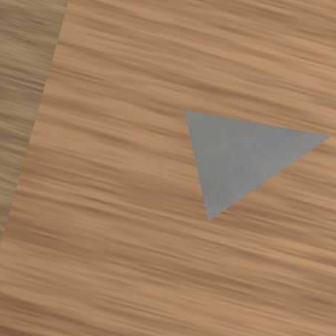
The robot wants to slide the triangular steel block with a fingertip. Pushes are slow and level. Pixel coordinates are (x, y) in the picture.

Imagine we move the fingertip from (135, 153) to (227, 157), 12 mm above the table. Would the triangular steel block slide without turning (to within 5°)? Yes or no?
Yes
